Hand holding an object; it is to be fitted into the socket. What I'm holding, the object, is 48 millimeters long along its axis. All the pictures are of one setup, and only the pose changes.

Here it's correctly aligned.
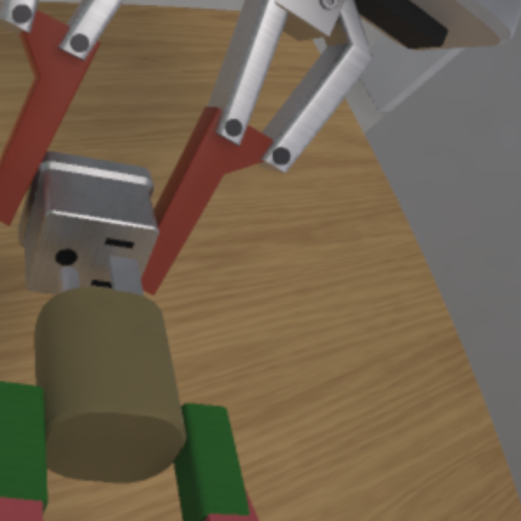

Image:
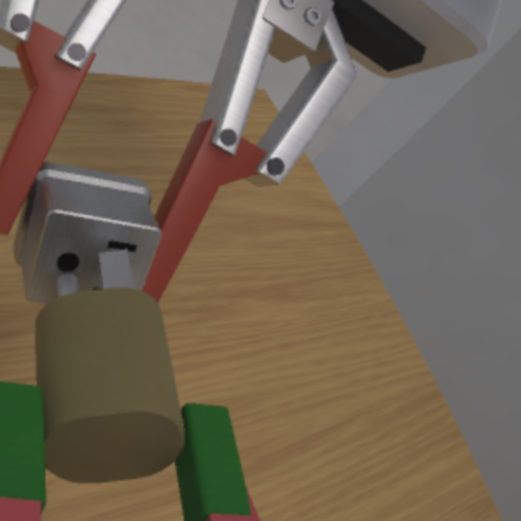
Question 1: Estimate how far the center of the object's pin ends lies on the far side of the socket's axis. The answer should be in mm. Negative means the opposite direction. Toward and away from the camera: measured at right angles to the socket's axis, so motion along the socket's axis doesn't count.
+2
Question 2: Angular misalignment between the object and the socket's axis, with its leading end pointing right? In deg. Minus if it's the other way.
+5
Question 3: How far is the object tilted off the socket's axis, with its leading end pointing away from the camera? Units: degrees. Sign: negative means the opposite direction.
-8
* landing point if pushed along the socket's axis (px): (92, 274)

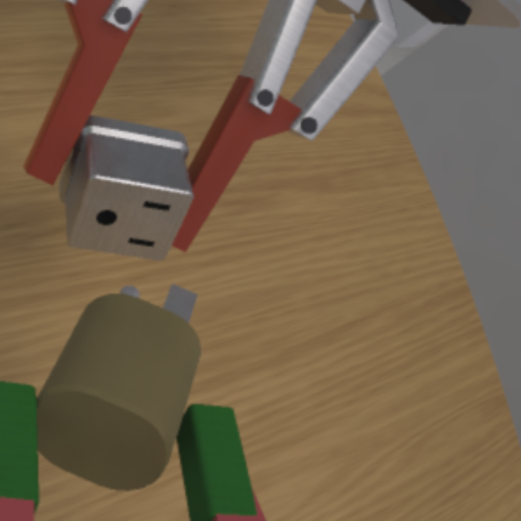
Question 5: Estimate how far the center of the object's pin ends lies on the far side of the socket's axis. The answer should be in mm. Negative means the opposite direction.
+4
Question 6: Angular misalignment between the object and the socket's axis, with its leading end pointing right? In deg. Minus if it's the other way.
+17
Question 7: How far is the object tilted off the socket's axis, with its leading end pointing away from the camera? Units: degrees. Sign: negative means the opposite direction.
+18
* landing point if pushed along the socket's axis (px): (143, 229)

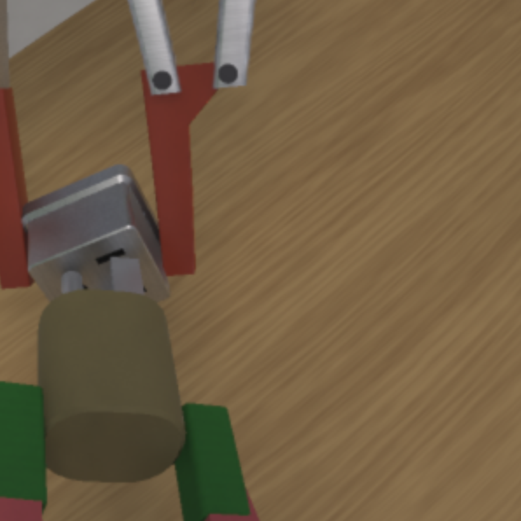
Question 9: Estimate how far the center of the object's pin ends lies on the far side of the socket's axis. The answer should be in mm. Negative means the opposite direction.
-2
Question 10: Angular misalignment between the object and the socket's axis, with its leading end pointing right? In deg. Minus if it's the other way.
+1
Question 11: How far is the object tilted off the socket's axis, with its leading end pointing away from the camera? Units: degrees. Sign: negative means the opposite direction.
+1
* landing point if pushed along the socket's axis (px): (96, 276)

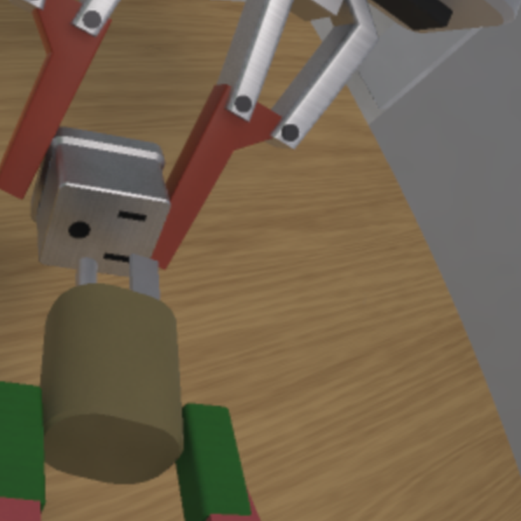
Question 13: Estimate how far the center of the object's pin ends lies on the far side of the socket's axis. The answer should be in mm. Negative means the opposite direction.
+2
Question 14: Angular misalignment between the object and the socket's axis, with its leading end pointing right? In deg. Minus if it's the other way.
+6
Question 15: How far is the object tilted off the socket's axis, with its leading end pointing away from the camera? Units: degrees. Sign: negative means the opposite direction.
-2
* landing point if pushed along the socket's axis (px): (106, 240)

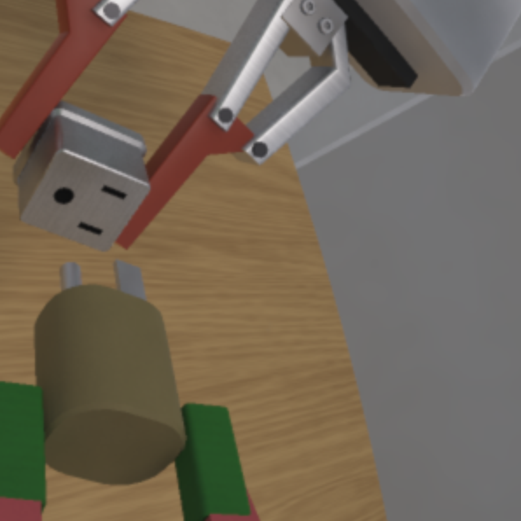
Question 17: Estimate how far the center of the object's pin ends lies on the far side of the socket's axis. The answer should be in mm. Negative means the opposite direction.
0
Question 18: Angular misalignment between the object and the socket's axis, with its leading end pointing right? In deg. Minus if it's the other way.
0
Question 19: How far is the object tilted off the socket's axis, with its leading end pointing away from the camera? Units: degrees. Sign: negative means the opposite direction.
0
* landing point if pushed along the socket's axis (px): (83, 203)

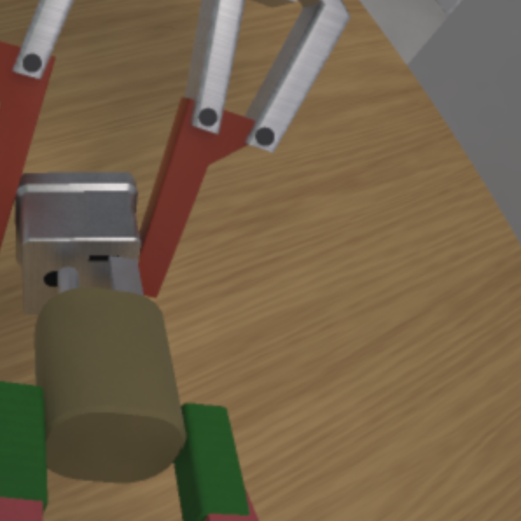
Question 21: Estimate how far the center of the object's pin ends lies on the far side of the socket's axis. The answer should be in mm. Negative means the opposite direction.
-3
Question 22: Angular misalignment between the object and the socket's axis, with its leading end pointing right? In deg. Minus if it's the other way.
0
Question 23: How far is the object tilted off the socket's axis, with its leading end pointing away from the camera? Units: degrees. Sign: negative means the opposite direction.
+3
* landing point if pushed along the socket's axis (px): (92, 268)

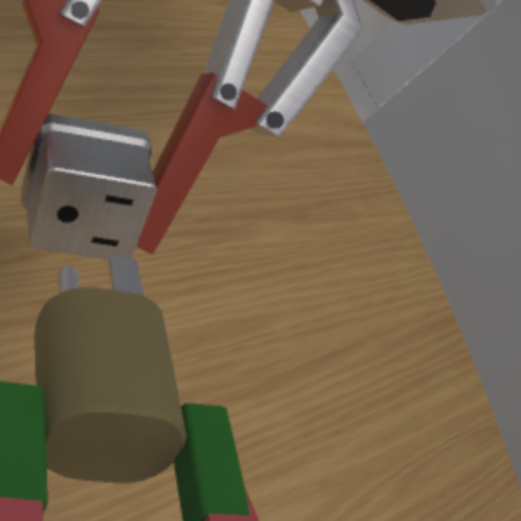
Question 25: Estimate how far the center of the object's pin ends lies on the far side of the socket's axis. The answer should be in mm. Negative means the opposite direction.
+4
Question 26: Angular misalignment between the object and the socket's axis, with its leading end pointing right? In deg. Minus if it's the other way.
0
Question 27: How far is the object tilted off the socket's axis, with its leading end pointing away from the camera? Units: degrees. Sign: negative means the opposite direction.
0
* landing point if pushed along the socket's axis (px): (87, 231)
